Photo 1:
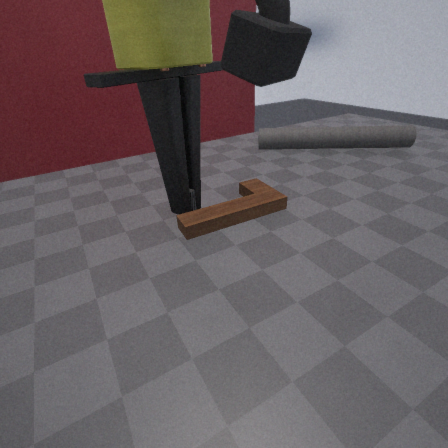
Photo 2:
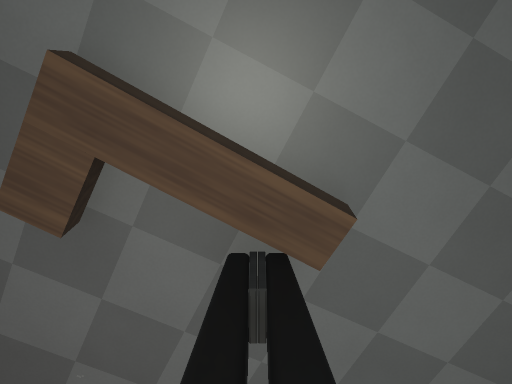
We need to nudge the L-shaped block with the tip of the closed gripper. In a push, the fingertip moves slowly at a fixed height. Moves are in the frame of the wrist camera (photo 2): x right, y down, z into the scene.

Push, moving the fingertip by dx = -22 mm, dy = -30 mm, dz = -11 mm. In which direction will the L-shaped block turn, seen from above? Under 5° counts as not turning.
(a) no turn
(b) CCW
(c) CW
b

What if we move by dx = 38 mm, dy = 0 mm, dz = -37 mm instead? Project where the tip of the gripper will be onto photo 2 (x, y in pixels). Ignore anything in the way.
(449, 319)
